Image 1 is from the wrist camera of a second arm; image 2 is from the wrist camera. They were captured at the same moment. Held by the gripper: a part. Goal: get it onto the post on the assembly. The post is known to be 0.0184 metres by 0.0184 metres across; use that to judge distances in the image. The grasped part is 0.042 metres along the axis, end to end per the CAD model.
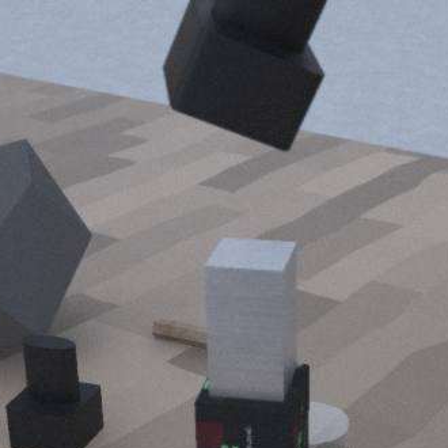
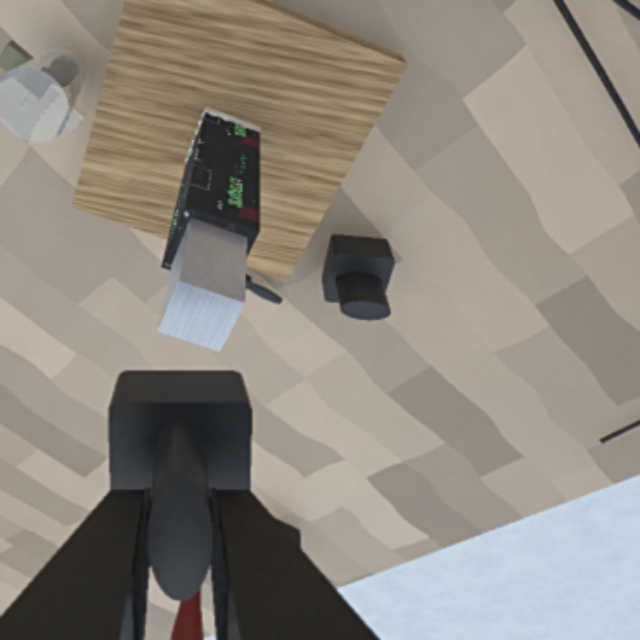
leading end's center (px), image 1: [224, 108]
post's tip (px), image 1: [251, 253]
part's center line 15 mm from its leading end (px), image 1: [251, 47]
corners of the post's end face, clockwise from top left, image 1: [222, 237], [296, 242], [283, 271], [204, 265]
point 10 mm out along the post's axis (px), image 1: [251, 213]
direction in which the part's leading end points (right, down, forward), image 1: [-0.41, 0.80, 0.43]
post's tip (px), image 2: [200, 317]
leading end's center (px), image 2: [180, 428]
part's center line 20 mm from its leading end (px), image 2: [180, 472]
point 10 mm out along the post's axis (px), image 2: [197, 341]
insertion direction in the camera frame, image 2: [0.11, -0.59, 0.80]
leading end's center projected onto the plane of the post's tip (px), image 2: [193, 333]
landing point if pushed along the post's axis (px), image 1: [227, 252]
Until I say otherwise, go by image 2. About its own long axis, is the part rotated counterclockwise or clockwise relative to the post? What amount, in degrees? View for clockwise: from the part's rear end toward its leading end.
20° counterclockwise
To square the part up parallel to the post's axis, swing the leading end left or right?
right
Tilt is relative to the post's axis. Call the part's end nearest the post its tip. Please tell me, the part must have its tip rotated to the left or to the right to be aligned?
To the right.
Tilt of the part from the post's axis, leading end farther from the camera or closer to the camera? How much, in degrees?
24° farther
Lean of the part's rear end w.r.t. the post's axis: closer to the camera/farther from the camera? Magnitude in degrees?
24° closer
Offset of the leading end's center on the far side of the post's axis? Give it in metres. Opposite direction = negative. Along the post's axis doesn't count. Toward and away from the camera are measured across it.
+0.006
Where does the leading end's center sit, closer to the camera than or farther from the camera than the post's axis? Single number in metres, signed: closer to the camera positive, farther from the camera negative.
-0.006
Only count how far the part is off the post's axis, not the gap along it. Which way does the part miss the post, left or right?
left
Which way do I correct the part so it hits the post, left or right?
right
